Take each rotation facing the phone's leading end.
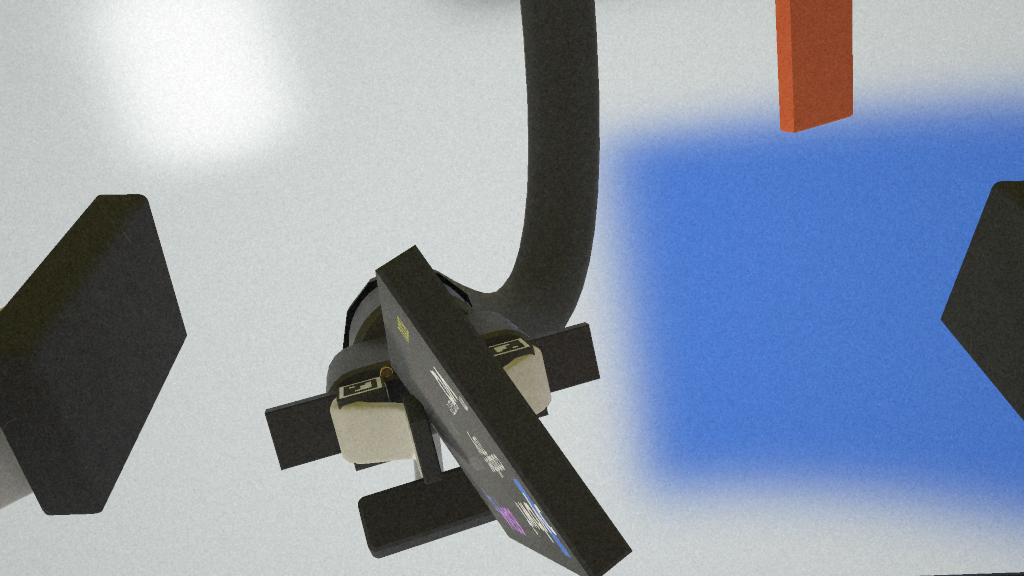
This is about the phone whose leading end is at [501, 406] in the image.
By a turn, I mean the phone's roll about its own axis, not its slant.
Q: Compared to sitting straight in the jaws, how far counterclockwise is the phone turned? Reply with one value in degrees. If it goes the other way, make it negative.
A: 19.4

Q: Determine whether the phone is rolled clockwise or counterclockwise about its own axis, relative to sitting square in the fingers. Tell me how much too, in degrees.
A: 19.4 deg counterclockwise

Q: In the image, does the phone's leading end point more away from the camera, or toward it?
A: toward
